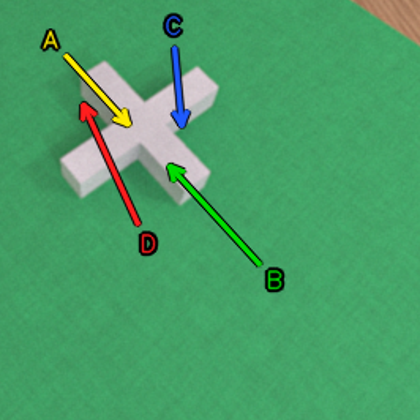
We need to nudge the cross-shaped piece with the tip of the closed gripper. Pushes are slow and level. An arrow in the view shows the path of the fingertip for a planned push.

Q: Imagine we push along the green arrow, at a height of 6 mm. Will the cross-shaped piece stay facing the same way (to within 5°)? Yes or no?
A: Yes
